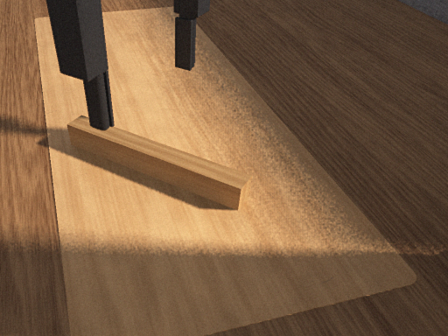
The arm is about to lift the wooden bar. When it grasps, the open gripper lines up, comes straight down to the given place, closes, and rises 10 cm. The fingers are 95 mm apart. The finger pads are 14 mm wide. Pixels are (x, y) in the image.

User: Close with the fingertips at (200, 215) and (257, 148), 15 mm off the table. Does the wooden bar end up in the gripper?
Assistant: Yes.
